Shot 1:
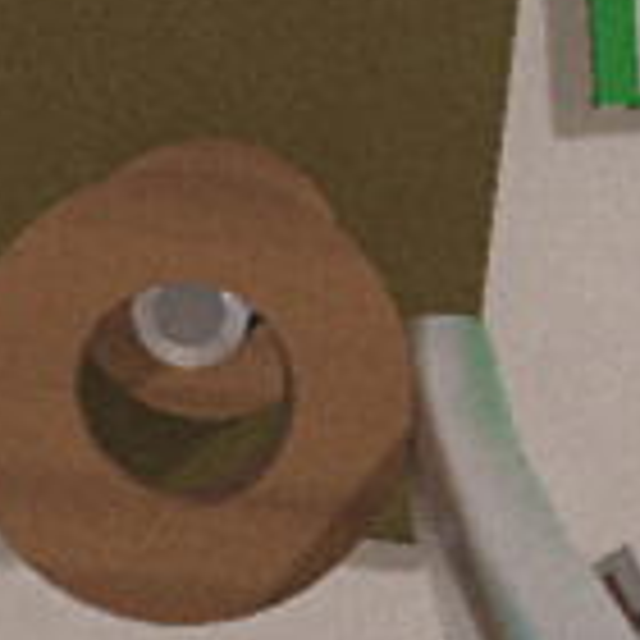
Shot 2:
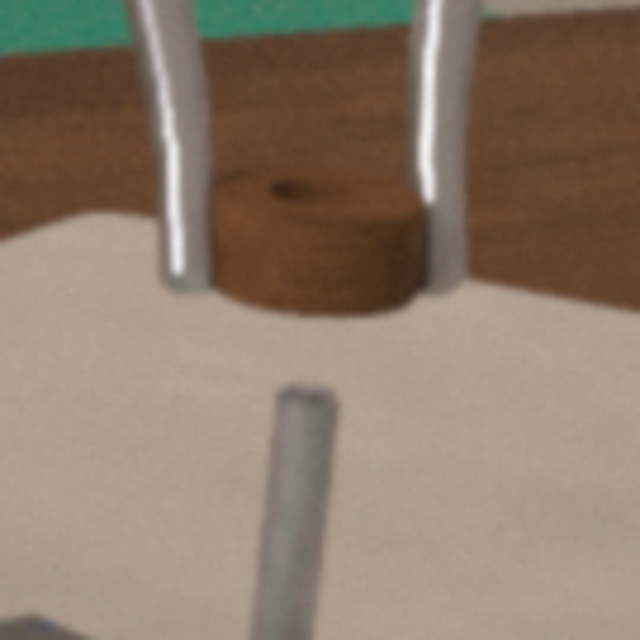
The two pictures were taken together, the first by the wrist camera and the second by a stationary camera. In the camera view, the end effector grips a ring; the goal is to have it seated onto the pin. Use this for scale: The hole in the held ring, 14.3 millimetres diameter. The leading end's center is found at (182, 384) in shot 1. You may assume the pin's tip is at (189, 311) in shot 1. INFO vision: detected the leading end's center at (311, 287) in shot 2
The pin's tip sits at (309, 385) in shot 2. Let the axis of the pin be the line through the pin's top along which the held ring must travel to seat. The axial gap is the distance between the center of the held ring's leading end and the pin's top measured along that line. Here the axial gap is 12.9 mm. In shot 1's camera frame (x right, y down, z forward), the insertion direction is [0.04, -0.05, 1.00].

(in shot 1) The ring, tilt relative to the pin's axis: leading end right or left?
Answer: Left
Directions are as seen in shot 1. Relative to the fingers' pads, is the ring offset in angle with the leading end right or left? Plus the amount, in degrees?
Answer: 0 degrees
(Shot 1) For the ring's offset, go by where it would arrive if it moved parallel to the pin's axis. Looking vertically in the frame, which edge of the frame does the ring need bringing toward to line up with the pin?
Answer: The top edge
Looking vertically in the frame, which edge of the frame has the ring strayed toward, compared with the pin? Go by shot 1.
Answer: The bottom edge
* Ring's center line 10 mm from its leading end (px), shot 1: (182, 393)
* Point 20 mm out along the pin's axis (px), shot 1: (178, 330)
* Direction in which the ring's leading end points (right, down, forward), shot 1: [0.00, 0.00, 1.00]
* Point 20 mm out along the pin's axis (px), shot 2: (325, 245)
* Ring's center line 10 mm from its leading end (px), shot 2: (317, 218)
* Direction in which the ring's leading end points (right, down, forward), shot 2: [-0.08, 0.94, 0.34]
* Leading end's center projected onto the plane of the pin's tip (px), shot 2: (302, 377)
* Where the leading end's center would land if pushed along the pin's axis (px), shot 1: (189, 367)
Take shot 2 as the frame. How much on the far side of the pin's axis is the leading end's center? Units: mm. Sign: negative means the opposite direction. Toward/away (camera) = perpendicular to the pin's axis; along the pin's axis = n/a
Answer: 4
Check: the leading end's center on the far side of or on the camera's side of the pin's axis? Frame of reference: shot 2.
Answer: Far side
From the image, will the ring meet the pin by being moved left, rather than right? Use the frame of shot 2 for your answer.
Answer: No
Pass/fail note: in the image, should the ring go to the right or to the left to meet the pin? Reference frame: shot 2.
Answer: To the right
